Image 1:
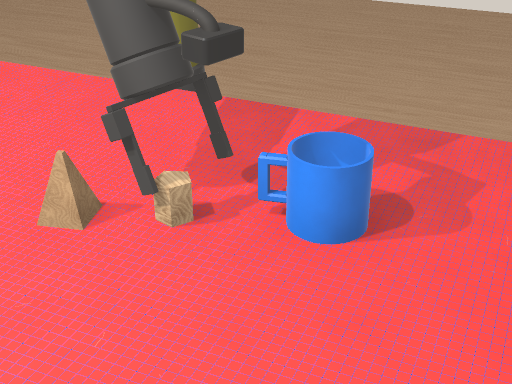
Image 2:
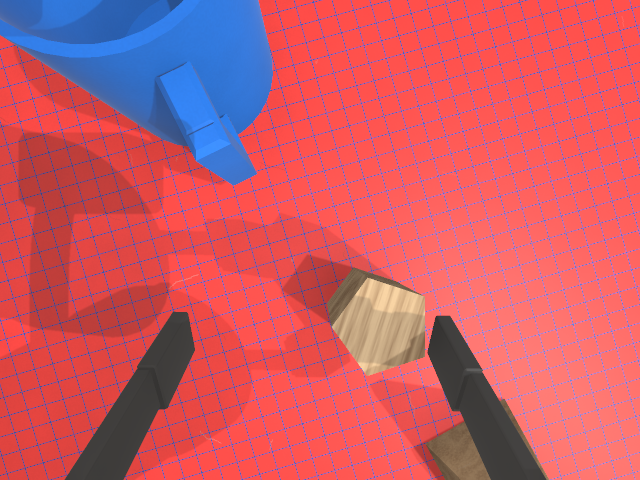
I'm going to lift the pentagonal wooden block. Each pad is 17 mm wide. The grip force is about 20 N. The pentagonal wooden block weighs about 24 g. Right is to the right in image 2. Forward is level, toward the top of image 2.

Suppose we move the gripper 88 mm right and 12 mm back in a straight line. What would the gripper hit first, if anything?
The pentagonal wooden block
